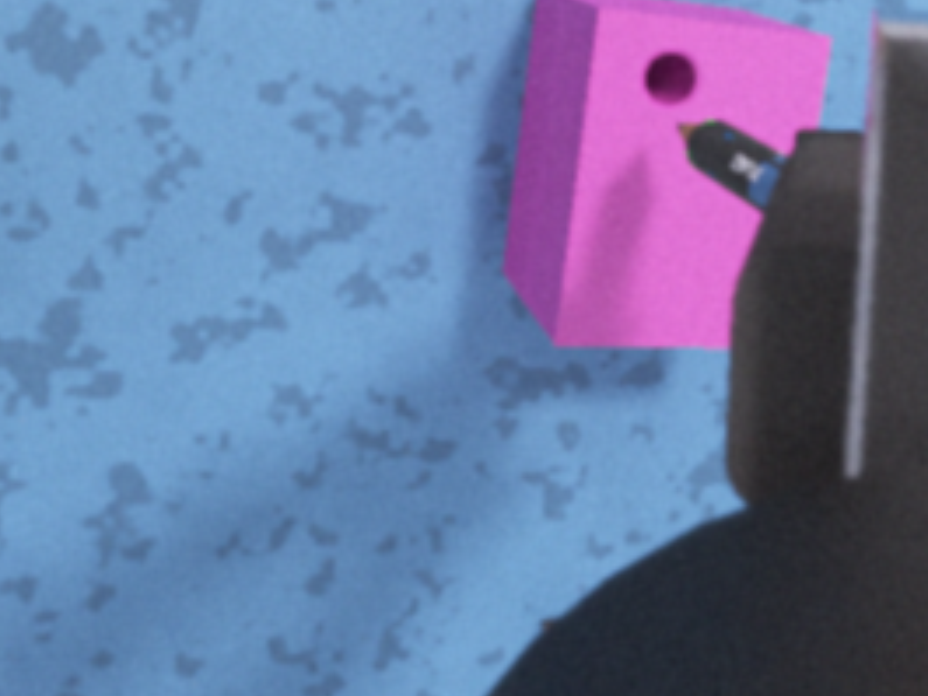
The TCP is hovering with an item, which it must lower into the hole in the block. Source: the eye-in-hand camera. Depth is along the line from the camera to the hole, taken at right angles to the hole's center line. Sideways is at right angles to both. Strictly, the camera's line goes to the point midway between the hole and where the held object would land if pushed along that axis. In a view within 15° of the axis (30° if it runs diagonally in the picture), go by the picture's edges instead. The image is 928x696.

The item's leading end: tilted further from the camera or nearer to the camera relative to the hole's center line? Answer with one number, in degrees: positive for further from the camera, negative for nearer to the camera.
-4
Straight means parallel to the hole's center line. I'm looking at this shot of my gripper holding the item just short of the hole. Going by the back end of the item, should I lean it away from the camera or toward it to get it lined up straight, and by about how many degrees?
Toward the camera, 4°
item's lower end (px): (678, 125)
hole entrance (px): (671, 79)
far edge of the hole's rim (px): (694, 92)
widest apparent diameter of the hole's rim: 55 px
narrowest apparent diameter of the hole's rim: 52 px
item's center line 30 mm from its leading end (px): (744, 165)
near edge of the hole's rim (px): (648, 66)
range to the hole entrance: 26.8 cm
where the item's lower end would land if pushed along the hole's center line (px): (658, 114)
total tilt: 4°
